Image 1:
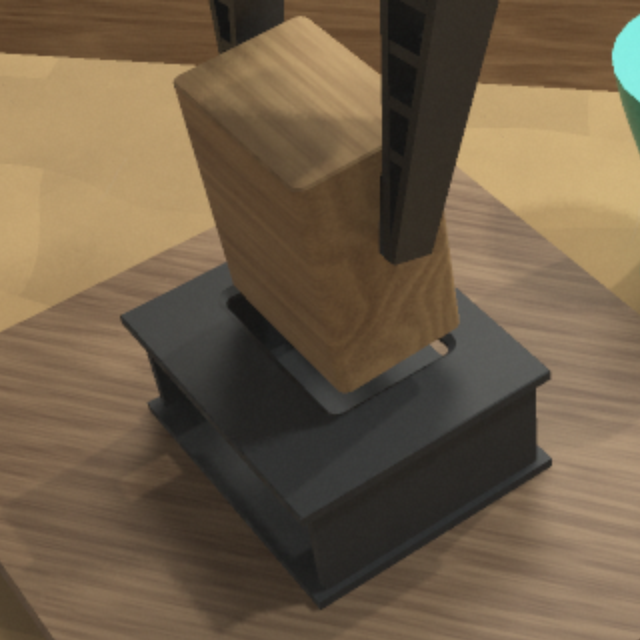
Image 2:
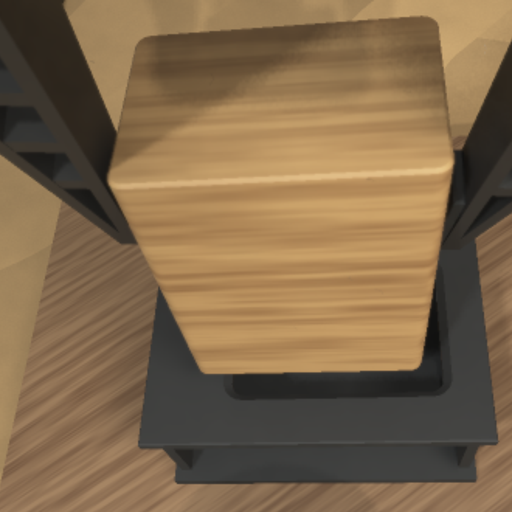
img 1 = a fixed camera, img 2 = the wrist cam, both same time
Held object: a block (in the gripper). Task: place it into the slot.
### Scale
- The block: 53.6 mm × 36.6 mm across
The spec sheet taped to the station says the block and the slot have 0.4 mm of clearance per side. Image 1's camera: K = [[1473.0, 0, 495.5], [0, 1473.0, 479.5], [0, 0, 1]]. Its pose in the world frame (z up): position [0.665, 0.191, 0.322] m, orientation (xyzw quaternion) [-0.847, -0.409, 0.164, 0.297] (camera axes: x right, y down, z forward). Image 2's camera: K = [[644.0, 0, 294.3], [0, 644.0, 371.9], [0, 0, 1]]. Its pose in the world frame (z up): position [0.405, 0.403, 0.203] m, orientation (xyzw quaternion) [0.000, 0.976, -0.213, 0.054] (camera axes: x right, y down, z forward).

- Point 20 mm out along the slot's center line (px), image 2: (331, 285)
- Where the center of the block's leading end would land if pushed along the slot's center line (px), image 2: (312, 328)
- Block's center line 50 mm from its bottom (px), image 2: (288, 159)
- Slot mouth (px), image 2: (335, 326)
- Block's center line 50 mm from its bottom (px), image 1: (310, 147)

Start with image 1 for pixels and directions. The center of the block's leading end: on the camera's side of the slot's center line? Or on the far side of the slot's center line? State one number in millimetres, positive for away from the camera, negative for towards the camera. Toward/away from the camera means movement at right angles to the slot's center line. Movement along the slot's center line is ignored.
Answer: -5.1

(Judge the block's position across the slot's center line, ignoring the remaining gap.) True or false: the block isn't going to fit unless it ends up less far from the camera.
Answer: False
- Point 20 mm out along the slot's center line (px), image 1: (325, 263)
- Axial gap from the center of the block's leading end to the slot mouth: 10.4 mm

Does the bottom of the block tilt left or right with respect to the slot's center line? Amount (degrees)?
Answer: Right, 3°

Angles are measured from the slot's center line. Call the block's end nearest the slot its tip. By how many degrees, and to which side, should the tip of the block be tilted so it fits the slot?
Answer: 3° to the left

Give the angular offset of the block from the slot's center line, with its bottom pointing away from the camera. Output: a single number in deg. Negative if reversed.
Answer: +1
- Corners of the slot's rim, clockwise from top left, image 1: (220, 297), (336, 237), (453, 345), (333, 413)
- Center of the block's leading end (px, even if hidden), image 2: (309, 308)

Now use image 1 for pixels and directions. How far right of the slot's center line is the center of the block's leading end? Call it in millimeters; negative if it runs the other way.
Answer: +3.2

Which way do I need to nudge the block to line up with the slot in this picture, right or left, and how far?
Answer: Left, 3.2 mm
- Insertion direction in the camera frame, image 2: [0.11, 0.42, 0.90]
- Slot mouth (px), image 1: (334, 320)
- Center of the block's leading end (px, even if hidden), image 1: (344, 303)
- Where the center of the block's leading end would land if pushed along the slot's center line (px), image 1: (349, 332)
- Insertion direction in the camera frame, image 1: [0.03, 0.64, 0.77]

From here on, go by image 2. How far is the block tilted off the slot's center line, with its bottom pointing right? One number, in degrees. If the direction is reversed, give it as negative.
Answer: -1

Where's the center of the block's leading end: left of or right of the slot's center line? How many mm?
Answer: Left, 6.0 mm
